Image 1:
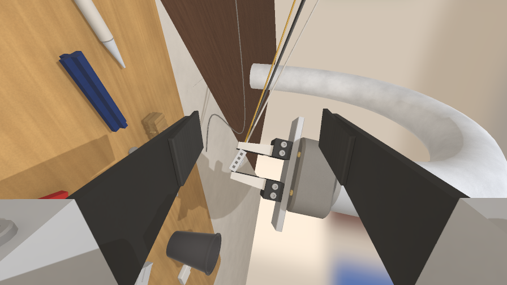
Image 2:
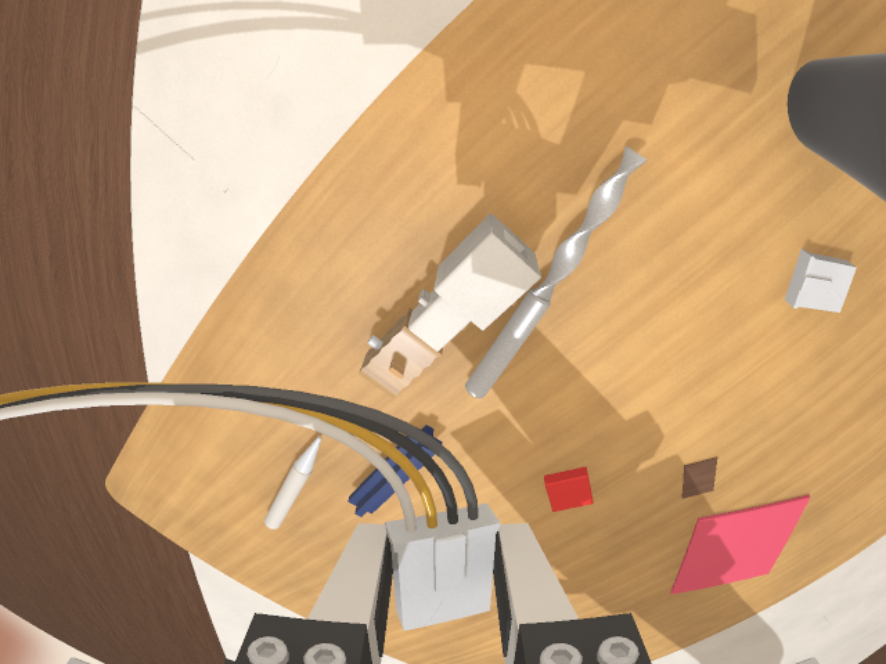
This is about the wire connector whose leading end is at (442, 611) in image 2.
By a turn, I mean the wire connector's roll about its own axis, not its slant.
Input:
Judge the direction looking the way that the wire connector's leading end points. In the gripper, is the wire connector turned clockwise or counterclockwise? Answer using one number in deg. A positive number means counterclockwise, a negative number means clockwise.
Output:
+18
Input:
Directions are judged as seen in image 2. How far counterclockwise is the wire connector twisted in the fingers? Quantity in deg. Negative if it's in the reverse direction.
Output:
+18
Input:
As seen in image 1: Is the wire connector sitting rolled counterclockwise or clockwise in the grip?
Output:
Clockwise
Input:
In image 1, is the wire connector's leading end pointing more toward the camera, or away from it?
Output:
Toward
